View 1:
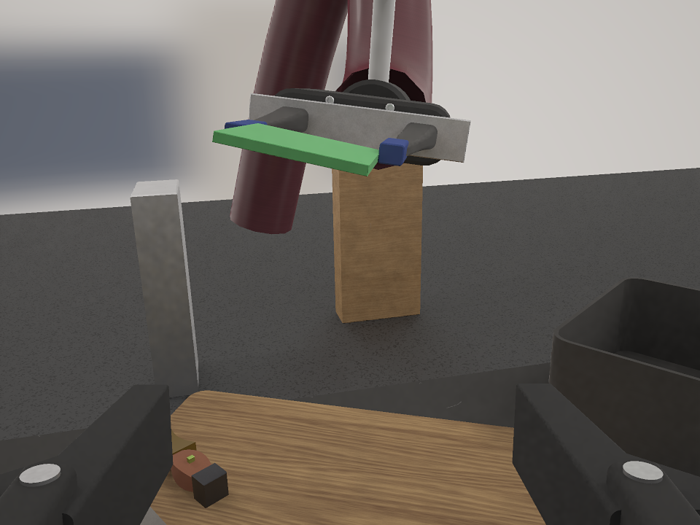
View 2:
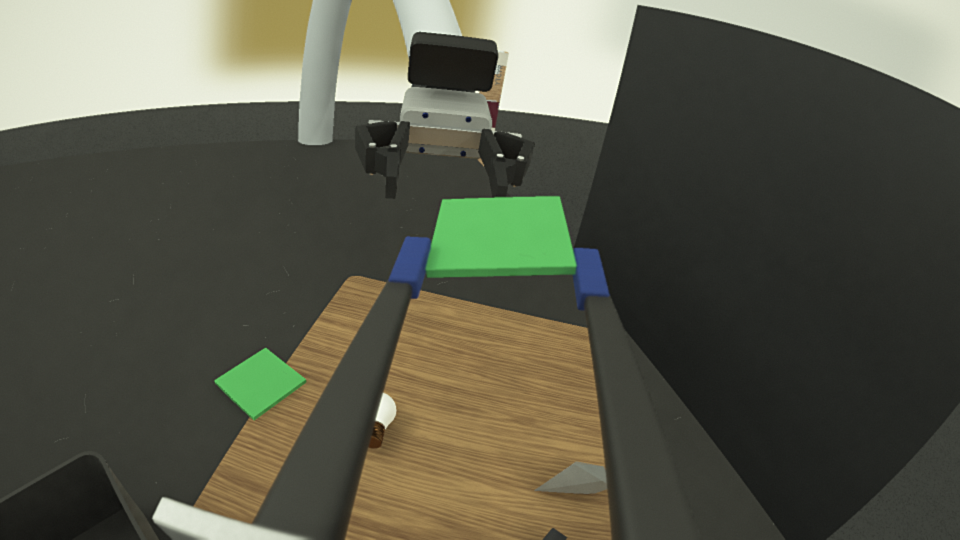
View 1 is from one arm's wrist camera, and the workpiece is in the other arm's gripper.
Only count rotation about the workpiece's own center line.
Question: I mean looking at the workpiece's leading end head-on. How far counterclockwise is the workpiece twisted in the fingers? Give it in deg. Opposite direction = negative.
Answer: -5
